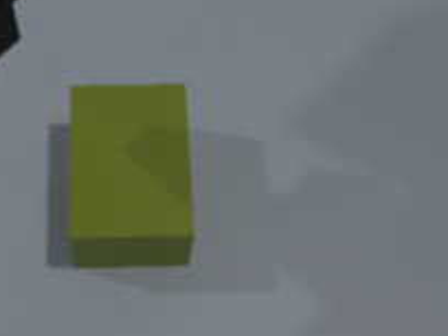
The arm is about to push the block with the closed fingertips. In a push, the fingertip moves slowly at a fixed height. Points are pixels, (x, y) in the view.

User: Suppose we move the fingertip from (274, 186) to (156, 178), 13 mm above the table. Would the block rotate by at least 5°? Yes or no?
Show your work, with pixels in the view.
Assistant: In the view, it goes mostly left.
The center of mass is at (130, 176).
The push's line passes through the center of mass.
Pushing left, through the center of mass, slides it with almost no turn.
Answer: No
